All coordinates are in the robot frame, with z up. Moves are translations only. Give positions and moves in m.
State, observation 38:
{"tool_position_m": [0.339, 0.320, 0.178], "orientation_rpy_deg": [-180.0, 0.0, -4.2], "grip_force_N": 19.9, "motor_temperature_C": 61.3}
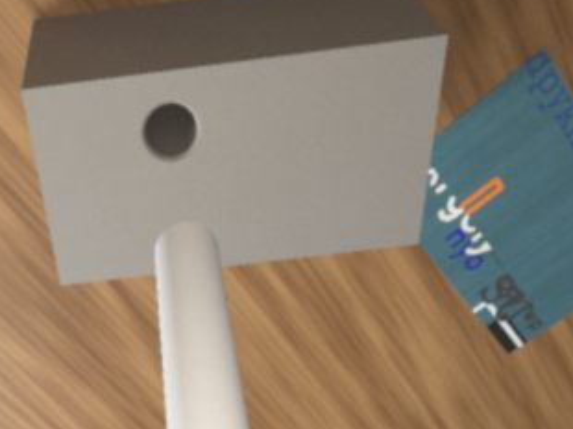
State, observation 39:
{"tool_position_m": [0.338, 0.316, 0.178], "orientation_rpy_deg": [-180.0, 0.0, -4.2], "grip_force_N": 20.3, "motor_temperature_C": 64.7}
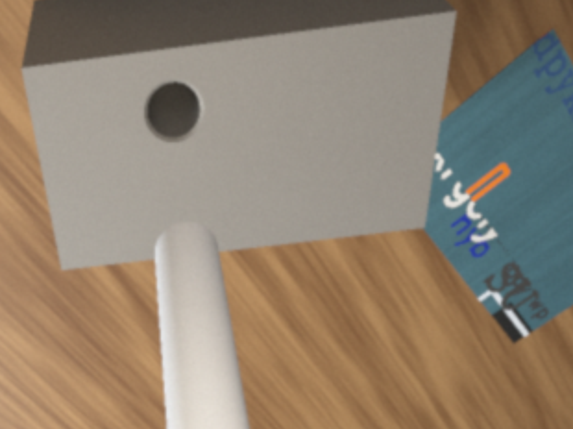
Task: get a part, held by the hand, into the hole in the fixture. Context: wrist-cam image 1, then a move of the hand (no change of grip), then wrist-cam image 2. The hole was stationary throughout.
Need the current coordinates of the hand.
[0.338, 0.316, 0.178]

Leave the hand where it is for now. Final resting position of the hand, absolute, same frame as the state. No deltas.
[0.338, 0.316, 0.178]

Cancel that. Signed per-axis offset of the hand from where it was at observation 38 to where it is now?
[-0.001, -0.004, 0.000]
